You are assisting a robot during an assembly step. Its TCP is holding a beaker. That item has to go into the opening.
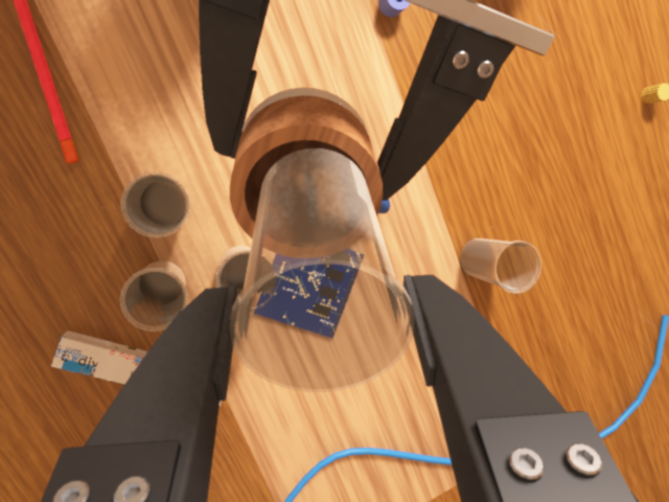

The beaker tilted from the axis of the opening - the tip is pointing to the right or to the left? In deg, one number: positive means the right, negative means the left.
0
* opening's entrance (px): [306, 197]
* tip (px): [314, 197]
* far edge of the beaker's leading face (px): [316, 241]
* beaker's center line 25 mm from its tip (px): [317, 247]
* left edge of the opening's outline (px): [244, 200]
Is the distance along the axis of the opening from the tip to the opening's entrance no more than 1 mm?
yes
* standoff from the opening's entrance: 1 mm
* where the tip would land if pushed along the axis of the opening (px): [314, 197]
